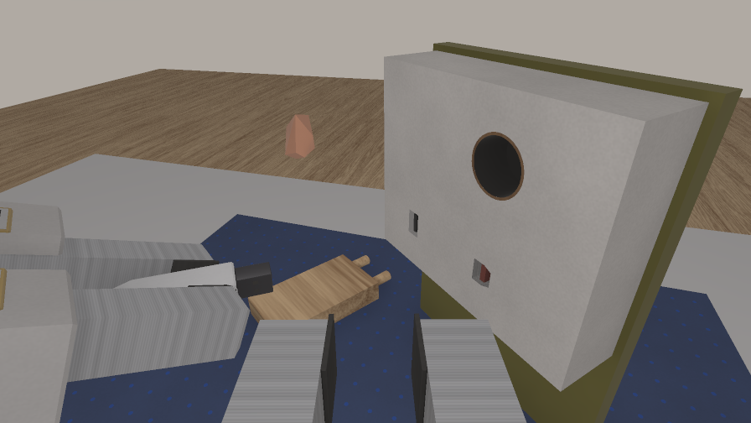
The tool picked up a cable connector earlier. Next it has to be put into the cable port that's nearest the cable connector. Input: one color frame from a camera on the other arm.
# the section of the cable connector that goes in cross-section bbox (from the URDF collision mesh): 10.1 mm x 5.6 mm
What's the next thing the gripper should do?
Tilt the cable connector's back end 8° down in the image and 7° closer to the camera, pivoting on its tip. Turn it 16° counterclockwise, as seen from its back end. Move the cable connector 1.6 mm up in the image and 1.1 mm closer to the camera. Then push it straight in.
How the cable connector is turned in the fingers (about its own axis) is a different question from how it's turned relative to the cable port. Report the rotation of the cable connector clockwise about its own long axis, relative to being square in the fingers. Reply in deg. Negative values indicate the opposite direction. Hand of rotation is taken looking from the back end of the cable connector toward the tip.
18
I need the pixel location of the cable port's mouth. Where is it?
(413, 223)
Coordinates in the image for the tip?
(271, 276)
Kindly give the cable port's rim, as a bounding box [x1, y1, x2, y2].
[408, 209, 418, 237]
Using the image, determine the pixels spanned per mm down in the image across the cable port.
2.5
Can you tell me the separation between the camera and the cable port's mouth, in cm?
16.6 cm
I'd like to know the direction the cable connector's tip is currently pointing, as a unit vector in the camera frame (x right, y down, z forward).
[0.94, -0.15, 0.32]
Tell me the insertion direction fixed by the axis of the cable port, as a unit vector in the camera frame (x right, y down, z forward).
[0.86, -0.26, 0.44]
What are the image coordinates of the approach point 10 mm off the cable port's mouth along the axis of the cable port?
(392, 230)
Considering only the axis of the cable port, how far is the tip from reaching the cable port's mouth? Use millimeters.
59.5 mm
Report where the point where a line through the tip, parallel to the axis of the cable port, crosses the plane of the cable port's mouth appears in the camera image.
(413, 227)
